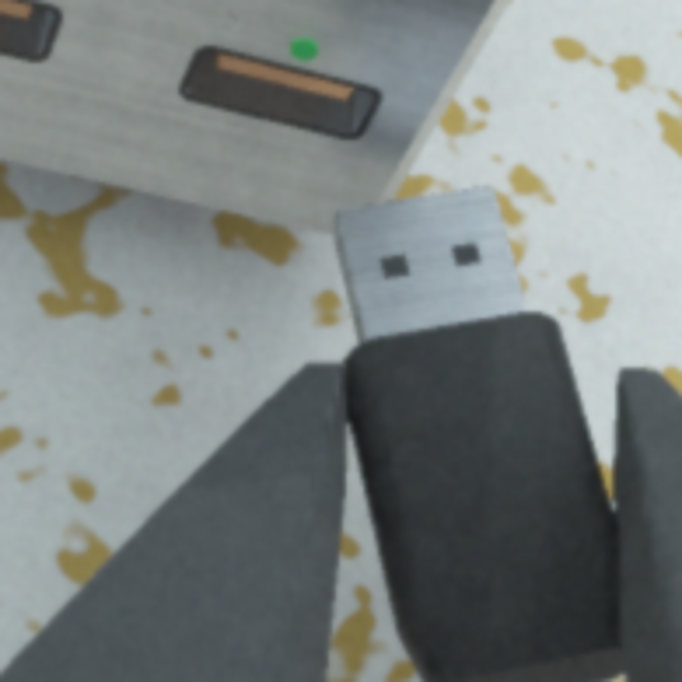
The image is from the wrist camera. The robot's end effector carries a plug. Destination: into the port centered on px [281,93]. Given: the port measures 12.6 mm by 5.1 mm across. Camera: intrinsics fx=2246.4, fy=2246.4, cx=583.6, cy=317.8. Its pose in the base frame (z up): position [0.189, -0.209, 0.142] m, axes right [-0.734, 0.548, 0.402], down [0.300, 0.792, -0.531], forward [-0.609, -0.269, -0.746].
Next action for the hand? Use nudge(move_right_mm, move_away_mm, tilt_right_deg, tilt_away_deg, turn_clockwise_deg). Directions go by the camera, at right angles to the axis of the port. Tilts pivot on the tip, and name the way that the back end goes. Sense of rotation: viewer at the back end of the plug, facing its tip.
nudge(-9.9, -9.0, -13, -5, 19)

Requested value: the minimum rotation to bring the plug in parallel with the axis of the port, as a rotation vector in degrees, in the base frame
[0, 0, -14]

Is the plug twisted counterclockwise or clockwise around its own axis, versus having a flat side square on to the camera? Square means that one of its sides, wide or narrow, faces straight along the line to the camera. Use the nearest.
clockwise

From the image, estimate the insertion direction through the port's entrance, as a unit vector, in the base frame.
[-0.57, -0.82, 0.00]

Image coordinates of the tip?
[413, 212]

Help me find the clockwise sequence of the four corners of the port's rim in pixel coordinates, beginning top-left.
[204, 49], [376, 93], [353, 136], [185, 94]

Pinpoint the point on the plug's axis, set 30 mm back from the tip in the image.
[506, 576]

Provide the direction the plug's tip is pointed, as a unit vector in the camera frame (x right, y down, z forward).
[-0.25, -0.85, 0.46]

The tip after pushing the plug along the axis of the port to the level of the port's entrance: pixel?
[413, 178]
